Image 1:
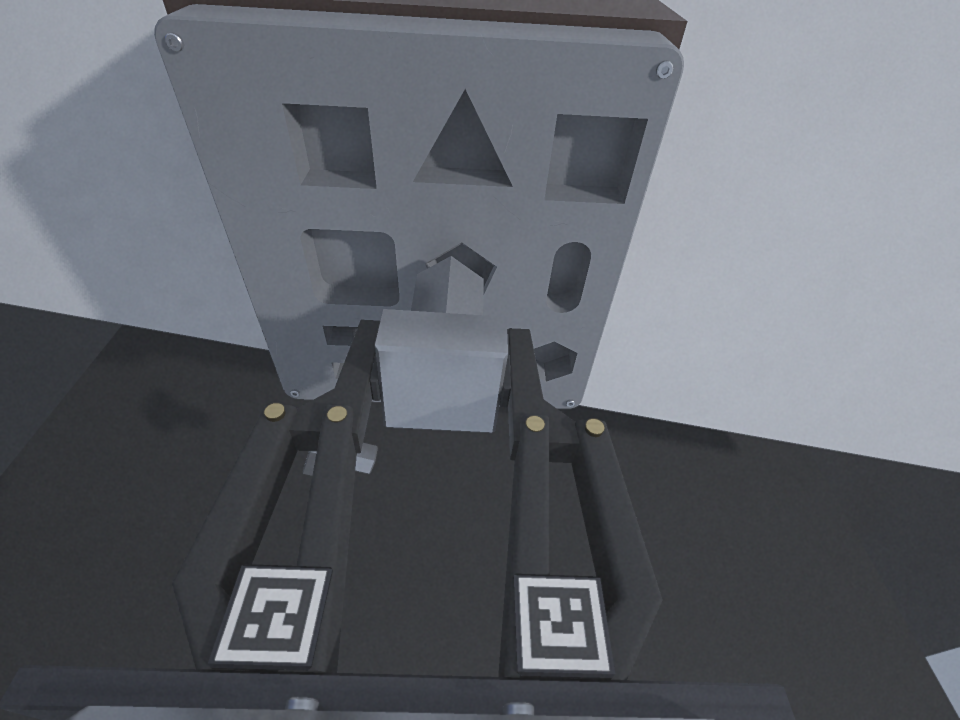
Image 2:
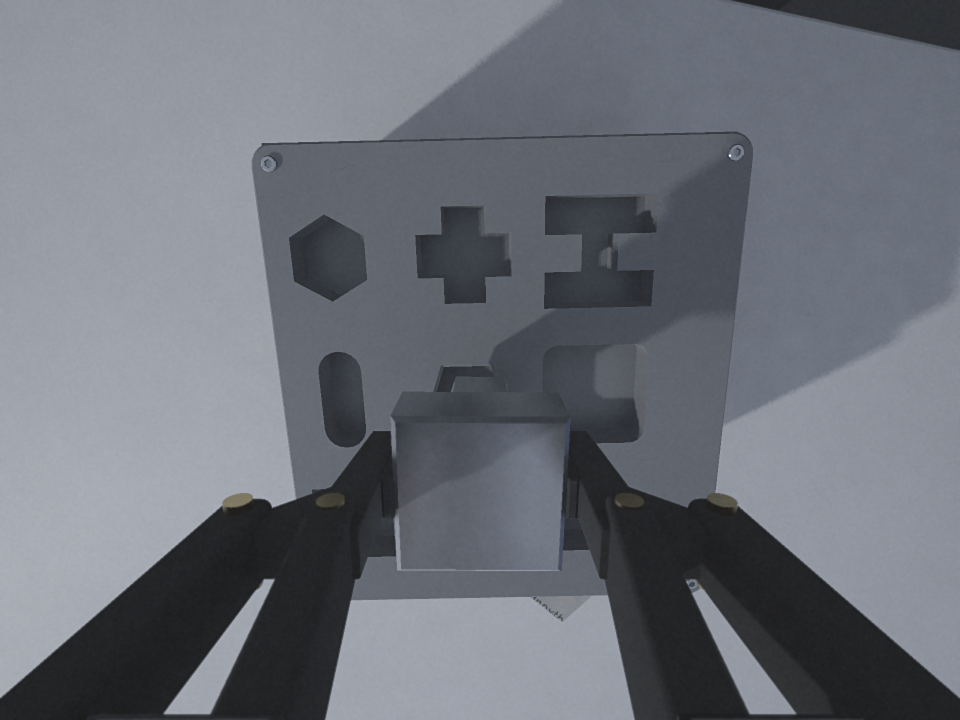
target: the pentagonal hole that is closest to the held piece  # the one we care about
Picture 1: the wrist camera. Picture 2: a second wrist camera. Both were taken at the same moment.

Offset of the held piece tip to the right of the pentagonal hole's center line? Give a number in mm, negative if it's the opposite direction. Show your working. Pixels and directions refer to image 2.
Tip at (479,407), pentagonal hole at (468,398)
Gap along the axis ≈ 6.2 mm
Pushed straight in, it lands at (479,400)
Its miss has a component of 11.7 px right
Scale that way ≈ 3.22 px/mm
Offset = 11.7 / 3.22 = 3.6 mm
Answer: 3.6
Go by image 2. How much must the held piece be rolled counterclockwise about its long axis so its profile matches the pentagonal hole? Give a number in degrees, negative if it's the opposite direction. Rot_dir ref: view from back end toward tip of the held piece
2
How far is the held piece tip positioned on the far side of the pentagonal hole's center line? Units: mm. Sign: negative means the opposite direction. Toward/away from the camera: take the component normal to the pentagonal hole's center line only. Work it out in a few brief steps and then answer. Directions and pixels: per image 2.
Image 2: tip at (479,407), pentagonal hole at (468,398)
Image 1: tip at (450,283), pentagonal hole at (460,275)
Let g be the gap along the axis, d the offset away from image 2's camera, and s the offset to the right in image 2
s ≈ 3.6 mm
In image 2 it looks 2.4 mm out along the axis: 0.33 g + 0.94 d - 0.03 s = 2.4
In image 1 it looks 3.1 mm out along the axis: 0.58 g - 0.82 d - 0.02 s = 3.1
Solving: g = 6.2 mm, d = 0.5 mm
Answer: 0.5
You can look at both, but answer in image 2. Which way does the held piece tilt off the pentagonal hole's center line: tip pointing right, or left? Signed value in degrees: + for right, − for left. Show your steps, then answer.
Tip at (479,407)
50 mm back along its center line: (480,494)
If it were straight, that would be at (480,494)
The difference has a component of 0.0 px right
At about 5.05 px/mm, that's 0.0 / 5.05 = 0.0 mm
Its back end leans asin(0.0 / 50) = 0° that way
Answer: 0
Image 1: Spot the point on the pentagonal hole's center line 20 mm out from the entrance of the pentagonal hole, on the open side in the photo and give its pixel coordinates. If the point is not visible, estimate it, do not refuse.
(458,310)
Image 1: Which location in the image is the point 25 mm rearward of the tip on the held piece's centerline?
(446,330)
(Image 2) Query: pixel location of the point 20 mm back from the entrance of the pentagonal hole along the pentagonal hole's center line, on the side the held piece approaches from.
(466,422)
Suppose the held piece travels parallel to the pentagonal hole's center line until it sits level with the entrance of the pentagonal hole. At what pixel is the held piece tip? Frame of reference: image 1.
(451,272)
